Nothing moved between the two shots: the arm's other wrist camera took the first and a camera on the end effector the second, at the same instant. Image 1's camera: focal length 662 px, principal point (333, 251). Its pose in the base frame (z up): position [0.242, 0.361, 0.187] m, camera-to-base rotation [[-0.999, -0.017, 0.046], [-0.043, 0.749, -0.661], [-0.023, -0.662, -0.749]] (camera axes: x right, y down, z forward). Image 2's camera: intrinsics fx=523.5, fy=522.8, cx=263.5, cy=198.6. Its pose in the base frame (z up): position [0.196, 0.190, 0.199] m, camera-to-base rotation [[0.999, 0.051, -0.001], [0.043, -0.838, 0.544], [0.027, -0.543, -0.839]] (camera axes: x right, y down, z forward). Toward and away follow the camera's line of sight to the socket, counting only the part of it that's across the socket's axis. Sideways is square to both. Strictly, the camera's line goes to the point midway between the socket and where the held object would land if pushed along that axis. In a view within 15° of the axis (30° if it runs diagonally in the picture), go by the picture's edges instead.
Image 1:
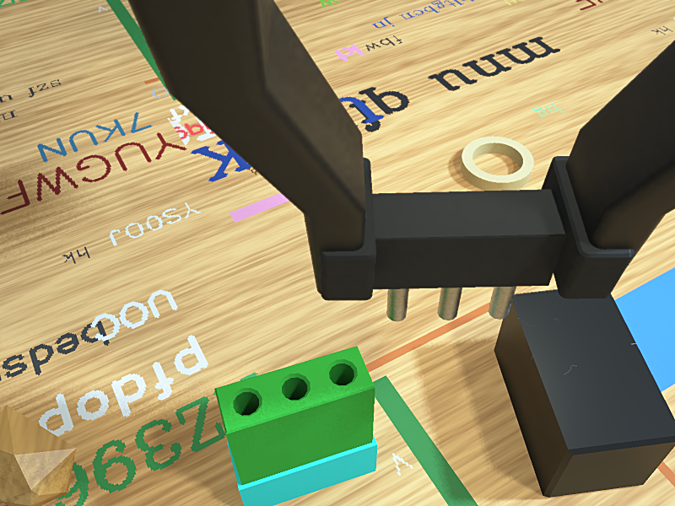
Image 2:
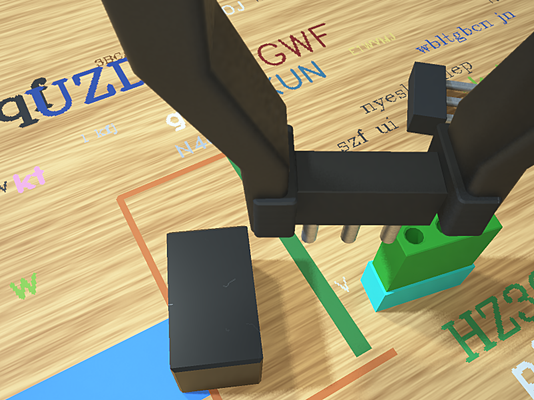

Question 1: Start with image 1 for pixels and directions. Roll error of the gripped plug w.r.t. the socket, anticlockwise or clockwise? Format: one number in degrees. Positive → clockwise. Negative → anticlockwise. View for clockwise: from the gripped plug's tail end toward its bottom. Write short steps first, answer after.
Across its bottom, its midline runs from (387, 313) to (507, 311)
Matched to the socket, that would run from (391, 328) to (501, 296)
So it's rolled about 18° clockwise
Answer: 18

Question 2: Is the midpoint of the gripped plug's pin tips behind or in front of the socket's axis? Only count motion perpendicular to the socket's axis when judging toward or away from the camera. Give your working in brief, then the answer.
Image 1: bottom at (447, 312), socket at (294, 387)
Image 2: bottom at (348, 236), socket at (446, 225)
Let g be the gap along the axis, d the offset away from image 1's camera, and s the offset to the right in image 1
s ≈ 35.7 mm
In image 1 it looks 12.0 mm out along the axis: 0.5 g + 0.84 d - 0.19 s = 12.0
In image 2 it looks -17.9 mm out along the axis: 0.59 g - 0.68 d - 0.44 s = -17.9
Solving: g = 13.1 mm, d = 14.6 mm
Answer: behind

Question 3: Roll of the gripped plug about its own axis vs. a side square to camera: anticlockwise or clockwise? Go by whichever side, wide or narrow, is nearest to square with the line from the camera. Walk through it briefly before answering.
Across its bottom, its midline runs from (387, 313) to (507, 311)
Square to the camera, that would run from (388, 301) to (508, 324)
So it's rolled about 15° anticlockwise
Answer: anticlockwise

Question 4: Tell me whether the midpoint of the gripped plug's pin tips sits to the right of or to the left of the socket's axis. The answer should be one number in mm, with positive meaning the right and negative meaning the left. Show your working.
Bottom at (447, 312), socket at (294, 387)
Gap along the axis ≈ 12.9 mm
Pushed straight in, it lands at (441, 342)
Its miss has a component of 145.8 px to the right
Scale that way ≈ 4.08 px/mm
Offset = 145.8 / 4.08 = 35.7 mm
Answer: 35.7

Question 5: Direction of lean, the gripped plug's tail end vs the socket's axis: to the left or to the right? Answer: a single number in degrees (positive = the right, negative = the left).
0

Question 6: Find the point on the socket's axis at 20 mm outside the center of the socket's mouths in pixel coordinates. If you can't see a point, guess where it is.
(288, 340)

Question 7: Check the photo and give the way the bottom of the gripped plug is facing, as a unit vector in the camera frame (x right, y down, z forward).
[0.02, 0.66, 0.76]

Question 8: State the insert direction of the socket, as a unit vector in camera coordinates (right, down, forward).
[0.02, 0.66, 0.75]

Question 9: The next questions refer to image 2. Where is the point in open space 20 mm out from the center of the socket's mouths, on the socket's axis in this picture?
(467, 192)

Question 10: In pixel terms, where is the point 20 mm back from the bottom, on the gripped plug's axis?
(360, 200)

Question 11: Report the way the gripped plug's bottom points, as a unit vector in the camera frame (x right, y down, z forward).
[-0.03, 0.55, 0.83]

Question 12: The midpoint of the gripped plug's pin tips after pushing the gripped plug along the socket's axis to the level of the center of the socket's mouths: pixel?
(341, 256)

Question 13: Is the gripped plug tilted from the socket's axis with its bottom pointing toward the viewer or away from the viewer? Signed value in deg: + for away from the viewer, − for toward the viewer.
0

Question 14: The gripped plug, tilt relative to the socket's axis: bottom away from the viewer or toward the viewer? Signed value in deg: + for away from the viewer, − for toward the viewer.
0

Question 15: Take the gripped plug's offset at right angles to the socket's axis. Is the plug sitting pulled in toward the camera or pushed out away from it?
Pulled in toward the camera, 28.7 mm.

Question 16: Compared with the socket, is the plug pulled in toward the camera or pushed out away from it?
Pulled in
